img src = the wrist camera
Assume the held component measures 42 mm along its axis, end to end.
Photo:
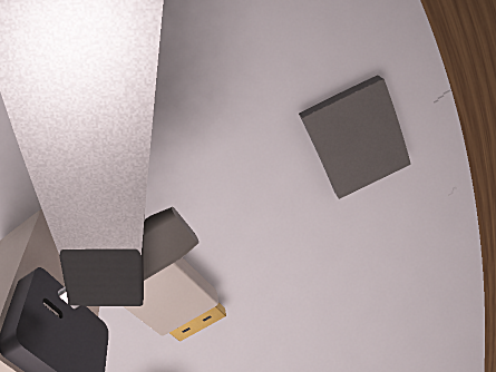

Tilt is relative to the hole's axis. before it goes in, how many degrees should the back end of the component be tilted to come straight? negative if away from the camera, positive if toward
+3°

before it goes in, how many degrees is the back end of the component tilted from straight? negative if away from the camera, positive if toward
-3°

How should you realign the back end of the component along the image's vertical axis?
Tilt it down

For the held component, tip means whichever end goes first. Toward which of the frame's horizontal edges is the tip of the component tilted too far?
Toward the bottom edge

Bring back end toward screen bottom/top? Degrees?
Toward screen bottom, 3°

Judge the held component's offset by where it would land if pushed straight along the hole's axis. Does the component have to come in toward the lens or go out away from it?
out
